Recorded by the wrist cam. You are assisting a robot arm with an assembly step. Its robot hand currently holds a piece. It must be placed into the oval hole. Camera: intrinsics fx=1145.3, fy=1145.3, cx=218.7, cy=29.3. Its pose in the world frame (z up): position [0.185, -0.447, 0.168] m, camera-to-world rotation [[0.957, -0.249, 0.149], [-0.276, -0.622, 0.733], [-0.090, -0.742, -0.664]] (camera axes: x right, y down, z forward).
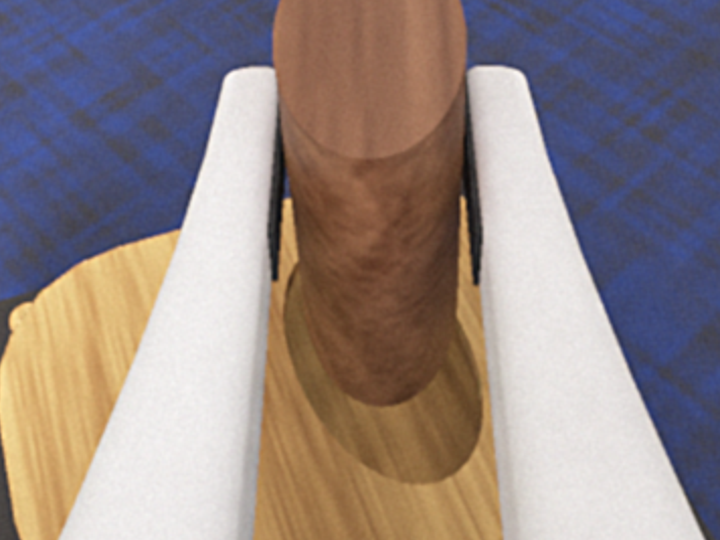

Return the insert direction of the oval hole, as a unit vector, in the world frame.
[0.00, 0.00, -1.00]
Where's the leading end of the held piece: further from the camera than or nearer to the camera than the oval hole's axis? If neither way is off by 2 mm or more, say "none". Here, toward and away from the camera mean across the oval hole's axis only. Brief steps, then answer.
Lower end at [379, 283], oval hole at [378, 348]
Gap along the axis ≈ 6.6 mm
Pushed straight in, it lands at [379, 314]
Its miss has a component of 34.4 px further from the camera
Scale that way ≈ 6.85 px/mm
Offset = 34.4 / 6.85 = 5.0 mm
Answer: Further
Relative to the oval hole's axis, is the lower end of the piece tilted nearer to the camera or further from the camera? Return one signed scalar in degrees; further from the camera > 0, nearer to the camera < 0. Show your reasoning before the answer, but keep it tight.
If it were straight, the piece would be seen about 36° from end-on
It's seen about 35° from end-on
Its rear end leans 36 - 35 = 1° nearer to the camera, so its lower end points further from the camera
Answer: 1
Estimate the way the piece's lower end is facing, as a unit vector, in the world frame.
[0.03, 0.00, -1.00]
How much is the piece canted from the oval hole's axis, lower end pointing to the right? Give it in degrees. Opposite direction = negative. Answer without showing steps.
2
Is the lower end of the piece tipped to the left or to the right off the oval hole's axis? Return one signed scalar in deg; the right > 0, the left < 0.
2
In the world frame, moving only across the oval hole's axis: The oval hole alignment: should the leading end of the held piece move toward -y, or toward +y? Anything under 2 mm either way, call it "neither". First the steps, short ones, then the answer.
Move to the right ≈ 0.0 mm, along [0.93, -0.38, 0.00]
Move further from the camera ≈ -5.0 mm, along [0.38, 0.93, 0.00]
y: 0.0 × -0.38 + -5.0 × 0.93 = -4.6 mm
Answer: -y
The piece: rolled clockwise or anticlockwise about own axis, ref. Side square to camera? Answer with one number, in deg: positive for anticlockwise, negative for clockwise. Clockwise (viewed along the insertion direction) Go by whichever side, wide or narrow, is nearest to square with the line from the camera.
-1
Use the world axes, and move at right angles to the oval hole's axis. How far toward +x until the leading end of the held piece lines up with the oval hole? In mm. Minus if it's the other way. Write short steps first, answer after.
Move to the right ≈ 0.0 mm, along [0.93, -0.38, 0.00]
Move further from the camera ≈ -5.0 mm, along [0.38, 0.93, 0.00]
x: 0.0 × 0.93 + -5.0 × 0.38 = -1.9 mm
Answer: -1.9
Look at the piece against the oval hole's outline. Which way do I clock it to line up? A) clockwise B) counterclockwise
B
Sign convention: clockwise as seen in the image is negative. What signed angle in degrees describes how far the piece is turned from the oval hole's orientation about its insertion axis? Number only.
-21
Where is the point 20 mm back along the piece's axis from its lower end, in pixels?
[374, 178]
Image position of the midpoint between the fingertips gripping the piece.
[372, 87]
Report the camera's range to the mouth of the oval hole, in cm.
14.9 cm
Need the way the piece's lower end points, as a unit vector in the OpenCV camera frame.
[0.12, 0.74, 0.67]
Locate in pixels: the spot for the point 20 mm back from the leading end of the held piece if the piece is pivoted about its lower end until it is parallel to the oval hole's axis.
[380, 177]
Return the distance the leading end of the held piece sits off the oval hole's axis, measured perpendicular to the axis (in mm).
5.0
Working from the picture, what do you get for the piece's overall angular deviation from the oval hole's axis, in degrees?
2
